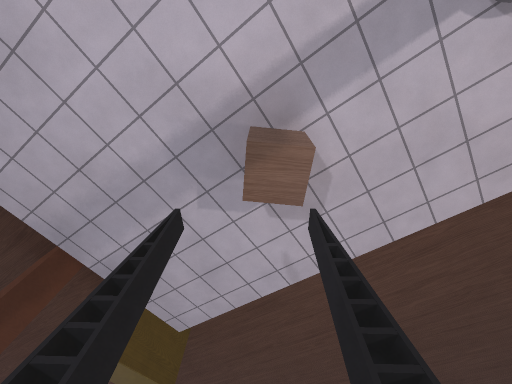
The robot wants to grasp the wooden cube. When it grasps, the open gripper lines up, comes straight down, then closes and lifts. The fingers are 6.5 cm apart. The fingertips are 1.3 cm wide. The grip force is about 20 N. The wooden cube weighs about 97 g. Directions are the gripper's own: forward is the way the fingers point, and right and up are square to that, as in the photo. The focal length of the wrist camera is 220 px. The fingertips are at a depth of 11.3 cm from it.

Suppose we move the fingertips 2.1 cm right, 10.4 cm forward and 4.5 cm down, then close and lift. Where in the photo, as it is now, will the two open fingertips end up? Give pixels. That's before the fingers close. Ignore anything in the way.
(243, 196) and (307, 195)

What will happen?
It slips out as the fingers close.

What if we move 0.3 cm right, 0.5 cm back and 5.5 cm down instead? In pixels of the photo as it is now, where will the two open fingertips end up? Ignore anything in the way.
(200, 297) and (308, 298)

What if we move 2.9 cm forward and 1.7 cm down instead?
(200, 215) and (298, 215)
